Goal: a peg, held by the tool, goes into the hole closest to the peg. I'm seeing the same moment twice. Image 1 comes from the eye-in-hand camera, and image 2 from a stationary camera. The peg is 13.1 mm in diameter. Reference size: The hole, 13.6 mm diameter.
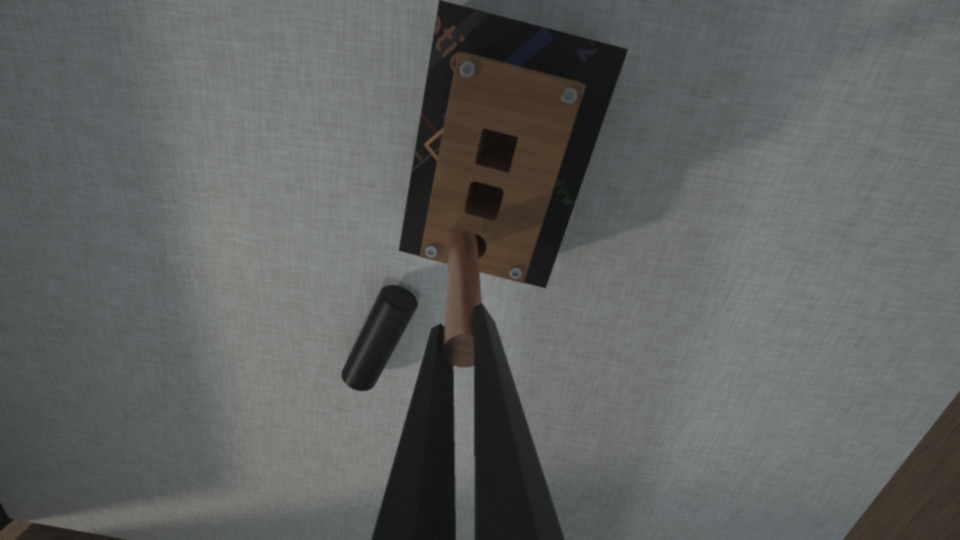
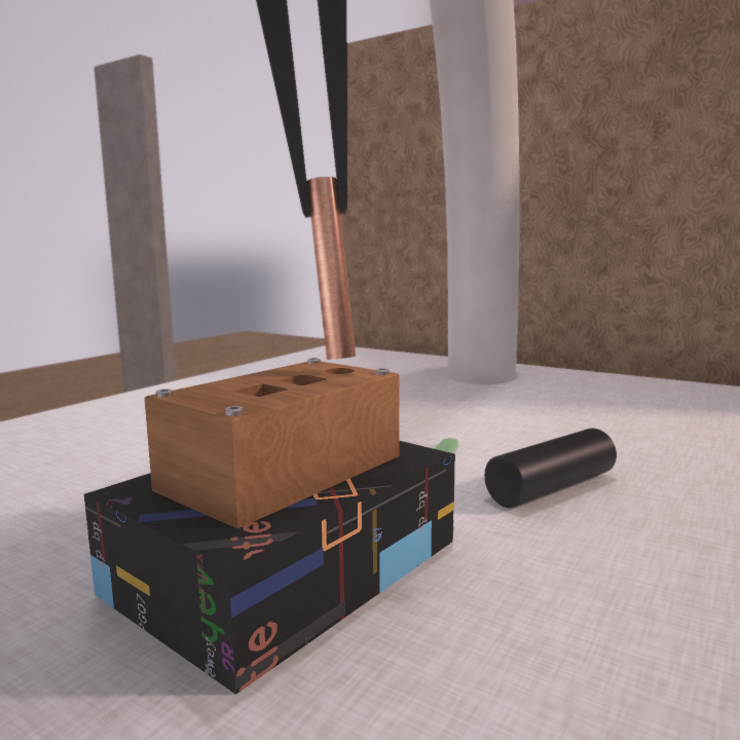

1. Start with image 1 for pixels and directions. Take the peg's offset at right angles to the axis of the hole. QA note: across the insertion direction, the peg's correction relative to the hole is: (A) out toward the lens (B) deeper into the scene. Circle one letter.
B
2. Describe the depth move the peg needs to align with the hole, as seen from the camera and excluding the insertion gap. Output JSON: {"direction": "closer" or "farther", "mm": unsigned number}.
{"direction": "farther", "mm": 3.5}
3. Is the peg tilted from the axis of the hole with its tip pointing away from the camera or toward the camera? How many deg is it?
1 degree toward
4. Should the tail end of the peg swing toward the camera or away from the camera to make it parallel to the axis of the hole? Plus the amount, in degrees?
1 degree toward
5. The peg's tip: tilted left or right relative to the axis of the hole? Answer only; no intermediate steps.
Left
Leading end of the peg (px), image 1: (463, 242)
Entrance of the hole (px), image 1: (472, 246)
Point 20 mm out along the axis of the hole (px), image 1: (467, 263)
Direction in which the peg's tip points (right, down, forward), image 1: [-0.04, -0.48, 0.87]
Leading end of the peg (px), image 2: (341, 357)
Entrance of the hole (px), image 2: (339, 371)
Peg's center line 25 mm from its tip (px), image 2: (335, 301)
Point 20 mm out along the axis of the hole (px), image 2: (338, 327)
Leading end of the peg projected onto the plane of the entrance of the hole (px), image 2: (341, 373)
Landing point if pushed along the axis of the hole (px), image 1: (465, 237)
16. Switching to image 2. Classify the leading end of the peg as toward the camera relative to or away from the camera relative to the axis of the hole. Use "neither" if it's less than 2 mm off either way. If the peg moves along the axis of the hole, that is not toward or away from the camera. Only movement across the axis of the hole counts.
Toward
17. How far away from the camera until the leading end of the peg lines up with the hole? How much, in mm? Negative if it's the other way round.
5.9
